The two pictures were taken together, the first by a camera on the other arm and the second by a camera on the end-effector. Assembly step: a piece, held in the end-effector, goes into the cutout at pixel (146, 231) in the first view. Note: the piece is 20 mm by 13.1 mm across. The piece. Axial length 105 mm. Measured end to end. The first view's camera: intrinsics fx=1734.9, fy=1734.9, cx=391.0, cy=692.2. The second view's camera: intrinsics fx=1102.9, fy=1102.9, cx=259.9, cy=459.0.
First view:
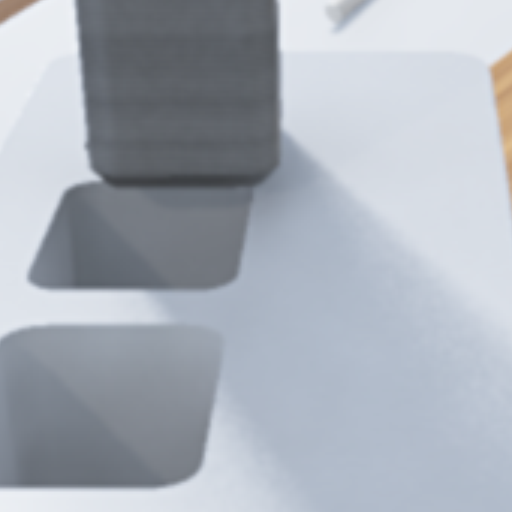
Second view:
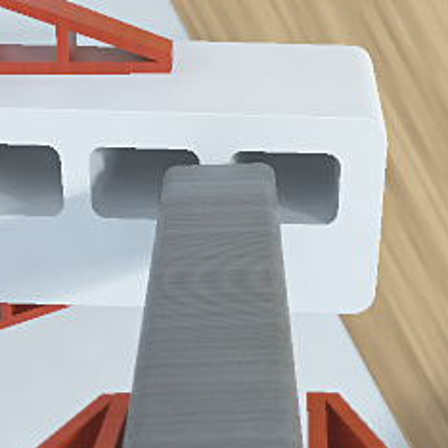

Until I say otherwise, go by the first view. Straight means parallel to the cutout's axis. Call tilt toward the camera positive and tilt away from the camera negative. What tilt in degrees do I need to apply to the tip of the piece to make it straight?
-3.4°

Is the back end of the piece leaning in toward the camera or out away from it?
away

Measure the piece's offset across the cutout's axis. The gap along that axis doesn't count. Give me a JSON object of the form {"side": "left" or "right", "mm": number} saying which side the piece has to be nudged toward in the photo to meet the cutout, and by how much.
{"side": "left", "mm": 4}

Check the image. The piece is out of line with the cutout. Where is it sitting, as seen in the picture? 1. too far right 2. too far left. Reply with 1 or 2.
1

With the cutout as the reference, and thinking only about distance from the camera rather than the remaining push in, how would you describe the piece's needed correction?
Closer to the camera

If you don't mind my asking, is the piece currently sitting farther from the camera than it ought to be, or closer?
farther

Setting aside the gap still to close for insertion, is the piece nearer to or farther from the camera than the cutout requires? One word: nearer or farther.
farther
